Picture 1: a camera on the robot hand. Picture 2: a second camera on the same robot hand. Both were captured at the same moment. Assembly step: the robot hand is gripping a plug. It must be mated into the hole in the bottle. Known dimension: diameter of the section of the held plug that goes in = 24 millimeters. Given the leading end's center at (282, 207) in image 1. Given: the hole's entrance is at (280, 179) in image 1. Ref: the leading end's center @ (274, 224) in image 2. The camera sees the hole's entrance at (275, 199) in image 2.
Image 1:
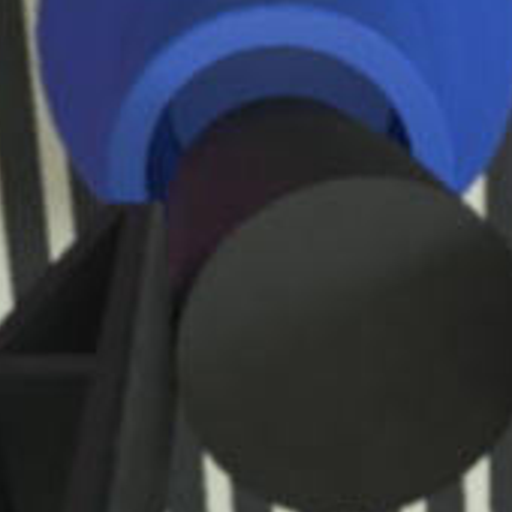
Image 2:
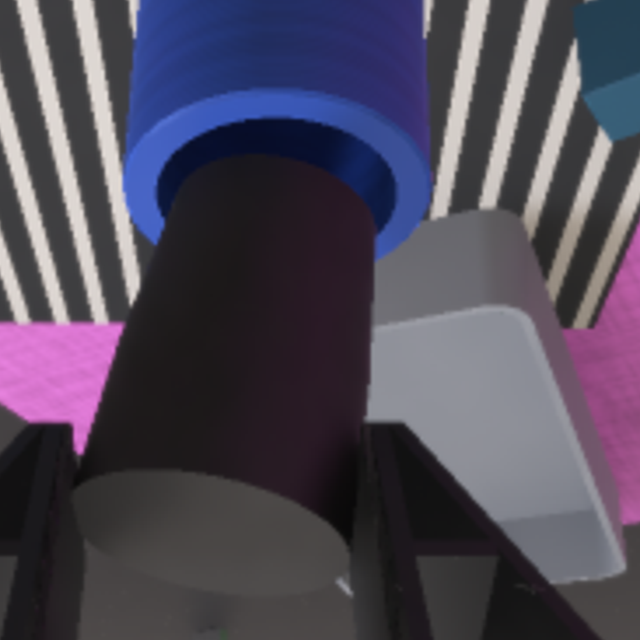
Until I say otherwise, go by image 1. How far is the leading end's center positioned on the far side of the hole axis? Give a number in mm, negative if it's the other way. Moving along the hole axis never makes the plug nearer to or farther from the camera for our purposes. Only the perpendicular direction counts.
1.5
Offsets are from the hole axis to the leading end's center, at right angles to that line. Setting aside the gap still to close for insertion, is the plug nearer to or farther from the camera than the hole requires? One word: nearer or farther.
farther
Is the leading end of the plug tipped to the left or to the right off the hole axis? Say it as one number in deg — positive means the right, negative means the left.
-9
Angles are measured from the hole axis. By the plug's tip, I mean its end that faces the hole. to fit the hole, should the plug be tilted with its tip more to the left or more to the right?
right
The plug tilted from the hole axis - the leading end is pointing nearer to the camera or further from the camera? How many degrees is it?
Nearer, 1°
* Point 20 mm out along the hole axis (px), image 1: (280, 244)
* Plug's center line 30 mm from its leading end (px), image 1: (346, 329)
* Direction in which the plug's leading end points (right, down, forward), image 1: [-0.19, -0.34, 0.92]
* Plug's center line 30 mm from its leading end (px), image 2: (217, 489)
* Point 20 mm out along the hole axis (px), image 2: (271, 369)
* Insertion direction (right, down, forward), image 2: [0.04, -0.91, 0.42]
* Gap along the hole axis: 4.2 mm
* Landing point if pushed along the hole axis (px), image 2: (275, 190)
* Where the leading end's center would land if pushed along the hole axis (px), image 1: (282, 194)
